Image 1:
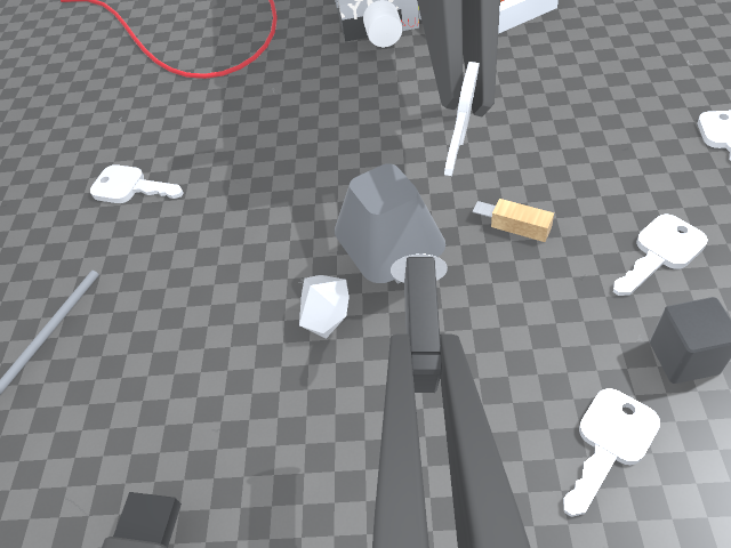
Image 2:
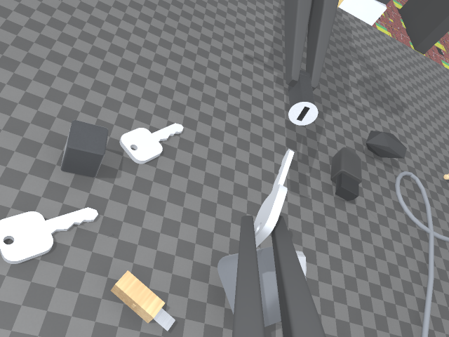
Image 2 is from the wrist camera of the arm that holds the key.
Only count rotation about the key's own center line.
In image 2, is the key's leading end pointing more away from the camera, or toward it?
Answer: away
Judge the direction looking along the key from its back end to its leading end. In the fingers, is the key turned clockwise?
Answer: yes
